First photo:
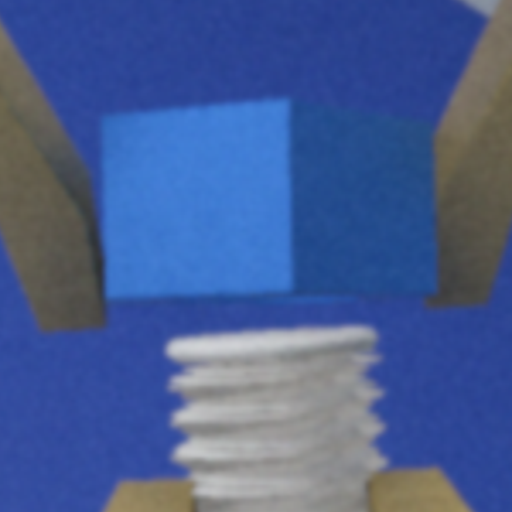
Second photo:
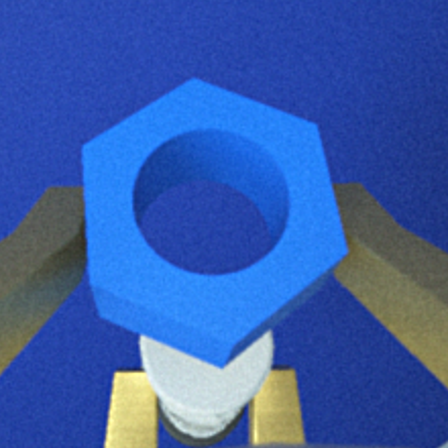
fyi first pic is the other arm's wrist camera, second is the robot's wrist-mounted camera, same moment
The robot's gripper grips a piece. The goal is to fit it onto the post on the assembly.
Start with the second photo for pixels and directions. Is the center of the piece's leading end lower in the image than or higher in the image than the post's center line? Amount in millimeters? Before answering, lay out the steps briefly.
Leading end at (204, 242), post at (207, 342)
Gap along the axis ≈ 3.7 mm
Pushed straight on, it lands at (203, 248)
Its miss has a component of 94.3 px up in the image
Scale that way ≈ 5.58 px/mm
Offset = 94.3 / 5.58 = 16.9 mm
Answer: Higher, 16.9 mm
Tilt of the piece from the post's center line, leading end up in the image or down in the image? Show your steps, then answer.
Leading end at (204, 242)
20 mm back along its center line: (211, 199)
If it were straight, that would be at (206, 204)
The difference has a component of 5.3 px up in the image
At about 6.1 px/mm, that's 5.3 / 6.1 = 0.9 mm
Its tail end leans asin(0.9 / 20) = 3° that way, so its leading end points down in the image
Answer: Down
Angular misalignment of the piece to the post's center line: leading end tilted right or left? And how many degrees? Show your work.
Leading end at (204, 242)
20 mm back along its center line: (211, 199)
If it were straight, that would be at (206, 204)
The difference has a component of 5.3 px right
At about 6.46 px/mm, that's 5.3 / 6.46 = 0.8 mm
Its tail end leans asin(0.8 / 20) = 2° that way, so its leading end points left
Answer: Left, 2°
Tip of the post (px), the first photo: (272, 335)
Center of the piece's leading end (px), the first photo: (263, 300)
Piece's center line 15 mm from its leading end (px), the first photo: (260, 180)
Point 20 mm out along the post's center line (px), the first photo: (261, 152)
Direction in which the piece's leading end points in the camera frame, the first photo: [0.02, 1.00, 0.01]
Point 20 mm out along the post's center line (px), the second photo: (210, 320)
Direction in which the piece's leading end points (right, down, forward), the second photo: [-0.08, 0.49, 0.87]
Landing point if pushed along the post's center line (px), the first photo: (265, 330)
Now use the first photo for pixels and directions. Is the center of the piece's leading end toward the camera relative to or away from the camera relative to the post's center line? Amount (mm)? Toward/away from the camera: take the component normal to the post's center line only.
Away, 16.9 mm
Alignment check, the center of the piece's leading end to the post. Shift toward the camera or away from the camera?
Toward
